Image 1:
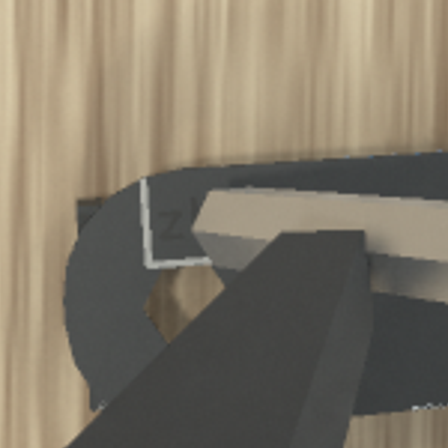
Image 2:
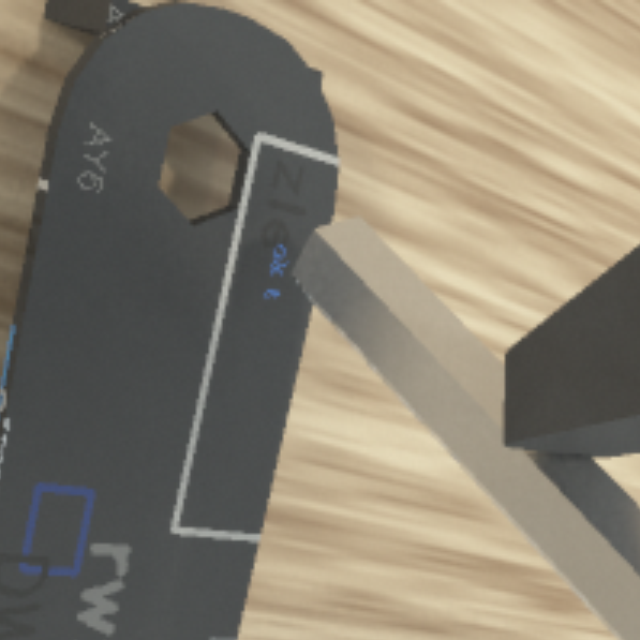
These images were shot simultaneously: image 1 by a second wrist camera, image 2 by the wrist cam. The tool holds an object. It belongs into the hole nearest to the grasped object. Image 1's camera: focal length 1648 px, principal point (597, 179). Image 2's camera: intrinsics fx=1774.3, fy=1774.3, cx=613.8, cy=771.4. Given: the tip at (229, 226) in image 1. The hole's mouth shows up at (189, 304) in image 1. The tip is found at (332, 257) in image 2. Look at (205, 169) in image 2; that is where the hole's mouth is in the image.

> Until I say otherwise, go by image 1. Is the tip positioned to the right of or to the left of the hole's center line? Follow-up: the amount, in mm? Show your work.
Tip at (229, 226), hole at (189, 304)
Gap along the axis ≈ 8.1 mm
Pushed straight in, it lands at (222, 218)
Its miss has a component of 35.6 px to the right
Scale that way ≈ 9.2 px/mm
Offset = 35.6 / 9.2 = 3.9 mm
So: Right, 3.9 mm
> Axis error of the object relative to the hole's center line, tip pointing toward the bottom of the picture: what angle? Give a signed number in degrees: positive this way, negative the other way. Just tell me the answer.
2
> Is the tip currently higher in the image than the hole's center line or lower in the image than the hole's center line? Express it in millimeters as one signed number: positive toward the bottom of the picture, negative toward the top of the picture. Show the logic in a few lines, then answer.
Tip at (229, 226), hole at (189, 304)
Gap along the axis ≈ 8.1 mm
Pushed straight in, it lands at (222, 218)
Its miss has a component of 85.0 px toward the top of the picture
Scale that way ≈ 8.9 px/mm
Offset = 85.0 / 8.9 = 9.6 mm
So: -9.6
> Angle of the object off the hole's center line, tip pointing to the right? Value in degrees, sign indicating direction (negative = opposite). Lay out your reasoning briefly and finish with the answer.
Tip at (229, 226)
30 mm back along its center line: (375, 242)
If it were straight, that would be at (259, 260)
The difference has a component of 120.0 px to the right
At about 11.02 px/mm, that's 120.0 / 11.02 = 10.9 mm
Its back end leans asin(10.9 / 30) = 21° that way, so its tip points to the left
So: -21
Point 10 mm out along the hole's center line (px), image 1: (195, 318)
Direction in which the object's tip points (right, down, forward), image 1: [-0.63, -0.03, 0.78]
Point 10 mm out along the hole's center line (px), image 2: (274, 189)
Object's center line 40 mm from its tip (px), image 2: (590, 532)
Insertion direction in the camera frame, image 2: [-0.72, -0.37, 0.58]
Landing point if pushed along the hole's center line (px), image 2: (277, 239)
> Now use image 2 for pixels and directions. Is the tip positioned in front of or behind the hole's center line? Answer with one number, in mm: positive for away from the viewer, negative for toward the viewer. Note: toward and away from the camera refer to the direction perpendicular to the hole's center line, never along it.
9.4
